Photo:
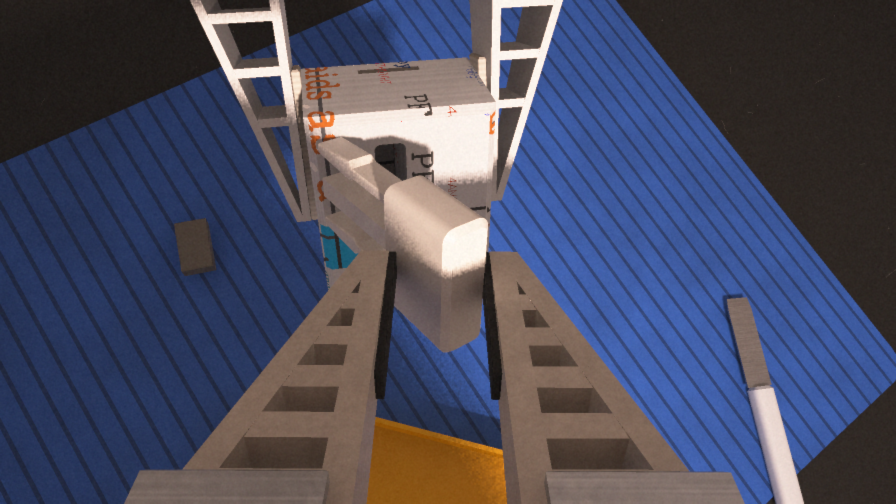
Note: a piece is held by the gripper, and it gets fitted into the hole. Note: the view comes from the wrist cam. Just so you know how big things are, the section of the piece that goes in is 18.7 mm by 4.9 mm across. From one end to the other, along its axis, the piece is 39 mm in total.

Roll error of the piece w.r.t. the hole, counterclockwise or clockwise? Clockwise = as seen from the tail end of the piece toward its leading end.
clockwise
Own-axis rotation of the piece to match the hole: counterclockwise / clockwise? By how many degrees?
counterclockwise, 2°
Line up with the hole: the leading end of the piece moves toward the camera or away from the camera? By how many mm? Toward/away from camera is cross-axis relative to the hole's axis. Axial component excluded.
away, 4.9 mm
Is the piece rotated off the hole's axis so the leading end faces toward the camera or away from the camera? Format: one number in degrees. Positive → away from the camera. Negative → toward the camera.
-2
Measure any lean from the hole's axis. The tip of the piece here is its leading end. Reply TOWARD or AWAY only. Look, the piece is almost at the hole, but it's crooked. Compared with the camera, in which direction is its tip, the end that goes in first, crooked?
TOWARD
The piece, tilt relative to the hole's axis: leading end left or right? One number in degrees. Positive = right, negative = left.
-26
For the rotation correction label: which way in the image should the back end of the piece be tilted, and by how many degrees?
Left, 26°
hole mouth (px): (392, 190)
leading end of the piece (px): (334, 182)
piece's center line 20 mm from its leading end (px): (394, 232)
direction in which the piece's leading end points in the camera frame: [-0.61, -0.48, 0.64]
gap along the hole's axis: 1.7 mm
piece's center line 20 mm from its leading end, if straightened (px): (341, 245)
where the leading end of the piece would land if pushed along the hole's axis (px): (333, 177)
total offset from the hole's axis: 11.5 mm
